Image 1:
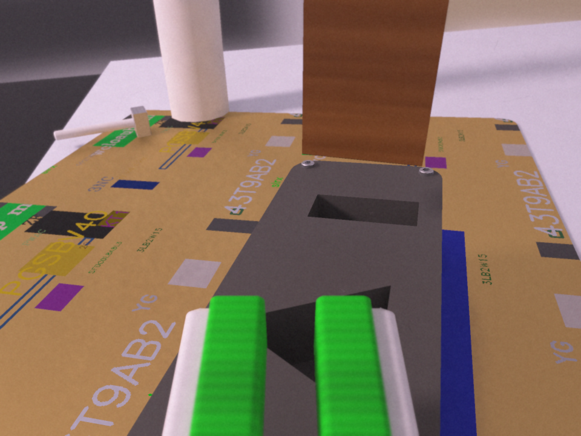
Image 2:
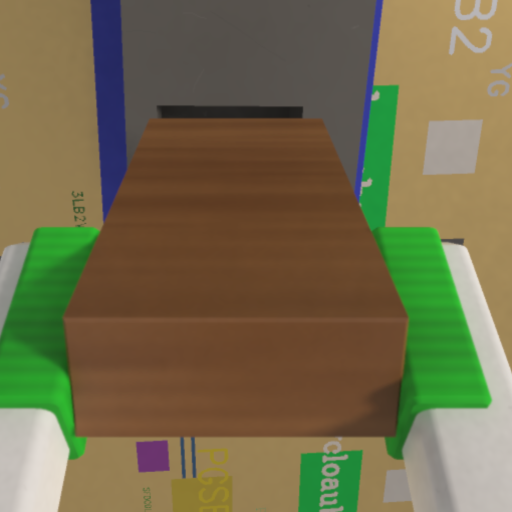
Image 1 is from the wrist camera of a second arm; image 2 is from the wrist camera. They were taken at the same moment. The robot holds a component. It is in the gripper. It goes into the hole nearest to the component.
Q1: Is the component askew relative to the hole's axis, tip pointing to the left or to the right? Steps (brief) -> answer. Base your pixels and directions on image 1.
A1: Tip at [363, 149]
30 mm back along its center line: [373, 36]
If it were straight, that would be at [366, 34]
The difference has a component of 7.0 px to the right
At about 4.18 px/mm, that's 7.0 / 4.18 = 1.7 mm
Its tail end leans asin(1.7 / 30) = 3° that way, so its tip points to the left
Answer: Left
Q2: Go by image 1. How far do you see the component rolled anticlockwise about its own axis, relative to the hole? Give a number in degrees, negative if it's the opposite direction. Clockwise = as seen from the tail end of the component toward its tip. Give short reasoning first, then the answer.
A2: Across its tip, its midline runs from [307, 143] to [422, 154]
Matched to the hole, that would run from [307, 142] to [422, 155]
So it's rolled about 2° anticlockwise
Answer: 2
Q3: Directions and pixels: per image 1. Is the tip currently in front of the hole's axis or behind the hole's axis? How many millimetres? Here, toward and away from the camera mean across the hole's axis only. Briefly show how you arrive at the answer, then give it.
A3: Image 1: tip at [363, 149], hole at [363, 209]
Image 2: tip at [235, 153], hole at [229, 136]
Let g be the gap along the axis, d the offset away from image 1's camera, and s the offset to the right in image 1
s ≈ -0.5 mm
In image 1 it looks 16.5 mm out along the axis: 0.87 g + 0.49 d = 16.5
In image 2 it looks 3.2 mm out along the axis: 0.39 g + 0.92 d - 0.02 s = 3.2
Solving: g = 22.3 mm, d = -6.0 mm
Answer: In front, 6.0 mm
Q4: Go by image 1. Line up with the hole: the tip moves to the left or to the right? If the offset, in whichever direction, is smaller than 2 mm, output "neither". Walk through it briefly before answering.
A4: Tip at [363, 149], hole at [363, 209]
Gap along the axis ≈ 22.2 mm
Pushed straight in, it lands at [361, 218]
Its miss has a component of 1.8 px to the left
Scale that way ≈ 3.35 px/mm
Offset = 1.8 / 3.35 = 0.5 mm
Answer: neither
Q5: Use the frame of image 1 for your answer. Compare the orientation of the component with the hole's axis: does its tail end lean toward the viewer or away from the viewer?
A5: Toward
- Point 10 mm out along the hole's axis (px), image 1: [364, 179]
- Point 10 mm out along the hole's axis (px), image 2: [232, 155]
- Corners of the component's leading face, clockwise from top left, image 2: [149, 117], [321, 117], [318, 187], [153, 187]
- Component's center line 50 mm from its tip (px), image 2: [235, 316]
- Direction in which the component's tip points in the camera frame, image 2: [0.00, -0.32, 0.95]
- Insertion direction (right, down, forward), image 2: [-0.06, -0.37, 0.93]
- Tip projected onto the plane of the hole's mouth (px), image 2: [229, 112]
